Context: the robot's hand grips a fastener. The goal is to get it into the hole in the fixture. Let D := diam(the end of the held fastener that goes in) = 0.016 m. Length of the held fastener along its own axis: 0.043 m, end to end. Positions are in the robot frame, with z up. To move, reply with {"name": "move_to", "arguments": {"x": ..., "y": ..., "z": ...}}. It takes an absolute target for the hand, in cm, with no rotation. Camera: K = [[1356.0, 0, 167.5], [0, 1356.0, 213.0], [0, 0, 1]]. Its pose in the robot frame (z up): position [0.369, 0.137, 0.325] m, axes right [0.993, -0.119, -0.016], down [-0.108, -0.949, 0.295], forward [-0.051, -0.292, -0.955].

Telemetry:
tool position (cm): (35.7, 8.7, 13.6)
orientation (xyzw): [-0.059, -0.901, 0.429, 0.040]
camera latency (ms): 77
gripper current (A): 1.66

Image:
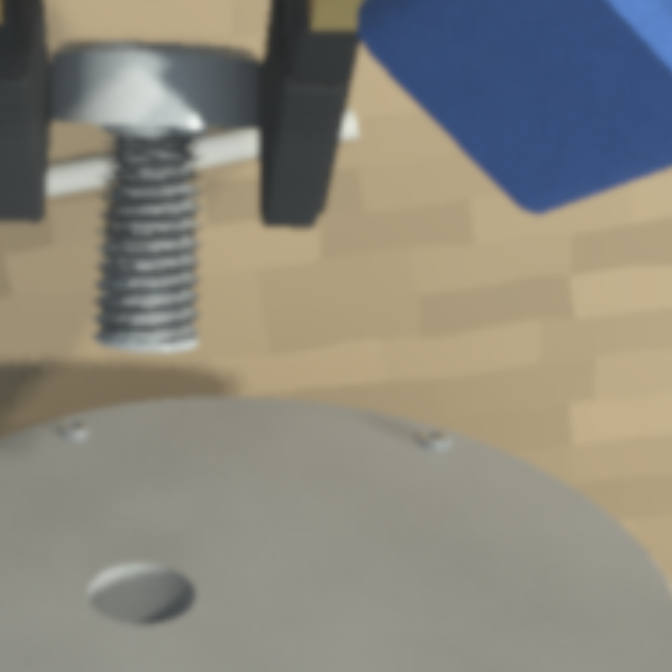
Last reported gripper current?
1.66 A

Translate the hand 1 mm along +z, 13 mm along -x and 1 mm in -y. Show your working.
Now at (35.7, 8.7, 13.6)
Move by (-1.3, -0.1, 0.1)
x: 35.7 - 1.3 = 34.4
y: 8.7 - 0.1 = 8.6
z: 13.6 + 0.1 = 13.7
Answer: {"name": "move_to", "arguments": {"x": 34.4, "y": 8.6, "z": 13.7}}
